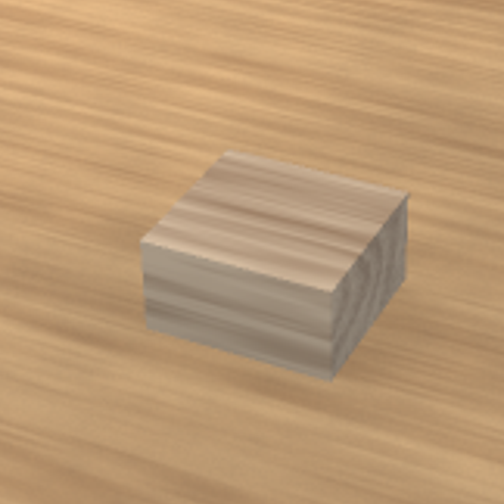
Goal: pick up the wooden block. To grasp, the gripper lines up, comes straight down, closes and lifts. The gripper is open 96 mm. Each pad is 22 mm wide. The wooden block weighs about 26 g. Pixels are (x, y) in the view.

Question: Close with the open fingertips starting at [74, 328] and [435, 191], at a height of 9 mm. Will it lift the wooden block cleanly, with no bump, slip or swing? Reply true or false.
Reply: true
